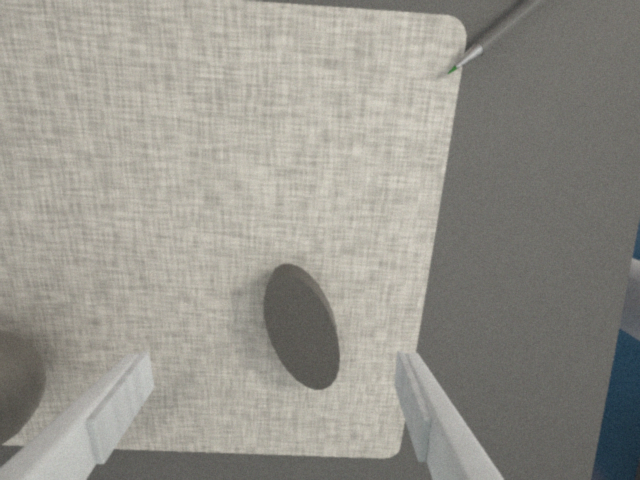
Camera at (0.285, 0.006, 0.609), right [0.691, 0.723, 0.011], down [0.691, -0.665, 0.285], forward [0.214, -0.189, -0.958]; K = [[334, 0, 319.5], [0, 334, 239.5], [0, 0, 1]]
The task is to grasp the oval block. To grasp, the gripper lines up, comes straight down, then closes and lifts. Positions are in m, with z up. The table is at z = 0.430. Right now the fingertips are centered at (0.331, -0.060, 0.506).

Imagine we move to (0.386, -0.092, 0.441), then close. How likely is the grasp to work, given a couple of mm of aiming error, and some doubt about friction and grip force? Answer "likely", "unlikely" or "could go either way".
could go either way

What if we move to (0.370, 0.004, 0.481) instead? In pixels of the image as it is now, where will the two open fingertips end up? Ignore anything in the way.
(348, 296) and (555, 295)

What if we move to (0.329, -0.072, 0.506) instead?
(126, 385) and (365, 384)
